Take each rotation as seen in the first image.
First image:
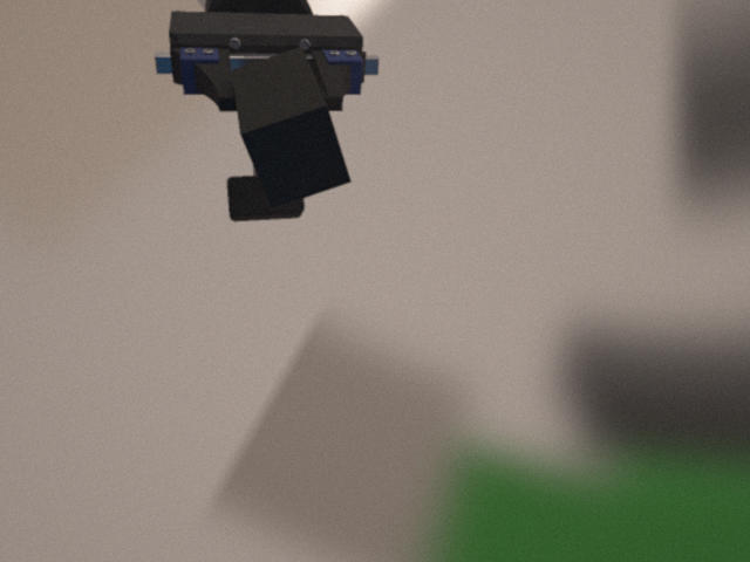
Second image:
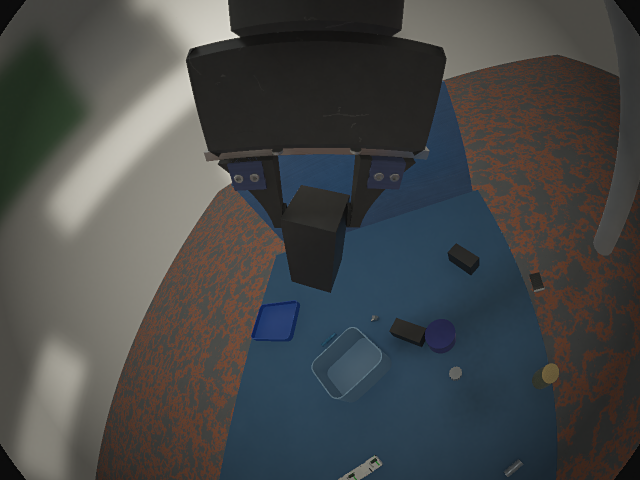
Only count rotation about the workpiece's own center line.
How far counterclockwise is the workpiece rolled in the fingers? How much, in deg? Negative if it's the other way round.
19

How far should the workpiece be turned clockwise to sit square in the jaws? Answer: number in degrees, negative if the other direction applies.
19
